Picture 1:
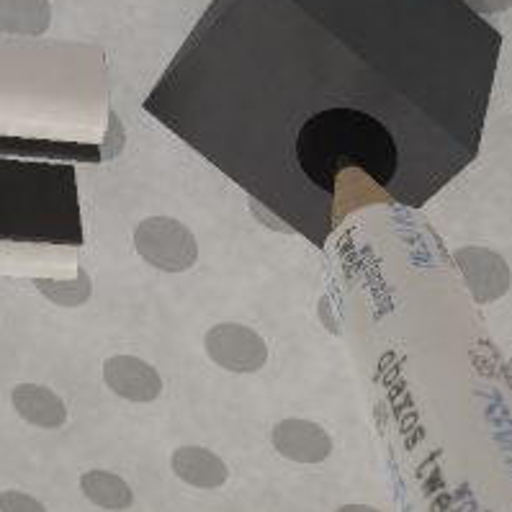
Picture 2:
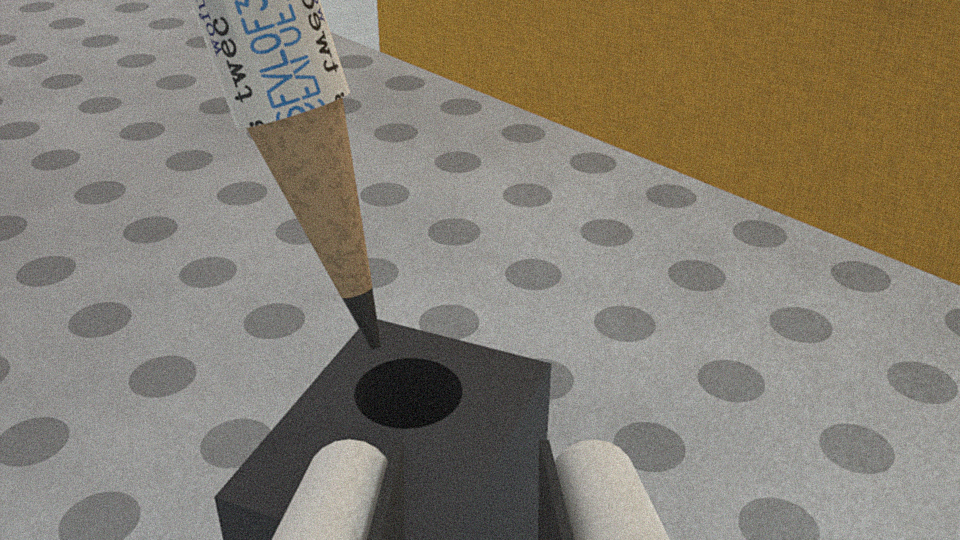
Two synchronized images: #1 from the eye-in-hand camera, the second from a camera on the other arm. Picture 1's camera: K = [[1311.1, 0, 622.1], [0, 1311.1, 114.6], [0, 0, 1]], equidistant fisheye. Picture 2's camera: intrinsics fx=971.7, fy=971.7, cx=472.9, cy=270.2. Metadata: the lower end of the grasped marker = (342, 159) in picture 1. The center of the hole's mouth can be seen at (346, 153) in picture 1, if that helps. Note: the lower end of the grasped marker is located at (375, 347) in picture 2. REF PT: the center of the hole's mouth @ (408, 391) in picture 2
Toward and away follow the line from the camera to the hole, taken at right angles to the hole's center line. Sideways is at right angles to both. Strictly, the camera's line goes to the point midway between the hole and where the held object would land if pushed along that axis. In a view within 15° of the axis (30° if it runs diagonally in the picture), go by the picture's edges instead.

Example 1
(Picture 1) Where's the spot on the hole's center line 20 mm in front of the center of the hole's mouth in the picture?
(321, 221)
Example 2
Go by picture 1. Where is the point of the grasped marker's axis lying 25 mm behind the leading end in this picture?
(367, 222)
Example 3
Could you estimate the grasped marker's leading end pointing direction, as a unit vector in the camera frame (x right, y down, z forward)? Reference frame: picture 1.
[-0.33, -0.32, 0.89]
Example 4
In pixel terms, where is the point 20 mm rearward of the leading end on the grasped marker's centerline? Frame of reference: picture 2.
(334, 226)
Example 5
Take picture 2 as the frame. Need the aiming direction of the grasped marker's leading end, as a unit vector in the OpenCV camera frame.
[0.28, 0.91, 0.29]
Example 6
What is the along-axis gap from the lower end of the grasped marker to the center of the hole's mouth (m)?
0.0091
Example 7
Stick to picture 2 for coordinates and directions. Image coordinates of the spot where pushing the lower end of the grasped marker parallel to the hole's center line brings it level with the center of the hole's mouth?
(379, 392)
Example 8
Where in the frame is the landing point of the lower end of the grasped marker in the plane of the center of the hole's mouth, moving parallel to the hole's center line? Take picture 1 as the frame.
(353, 130)
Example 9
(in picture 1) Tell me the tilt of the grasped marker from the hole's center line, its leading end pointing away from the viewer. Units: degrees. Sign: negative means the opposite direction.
+17.1
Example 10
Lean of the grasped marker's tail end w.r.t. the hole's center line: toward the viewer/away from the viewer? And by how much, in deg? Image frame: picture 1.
17.1 degrees toward
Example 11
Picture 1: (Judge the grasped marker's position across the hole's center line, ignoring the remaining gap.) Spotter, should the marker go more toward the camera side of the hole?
No
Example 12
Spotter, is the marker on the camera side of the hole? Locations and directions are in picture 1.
Yes
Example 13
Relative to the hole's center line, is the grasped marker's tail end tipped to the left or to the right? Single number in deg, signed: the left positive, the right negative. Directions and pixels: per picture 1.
-14.8
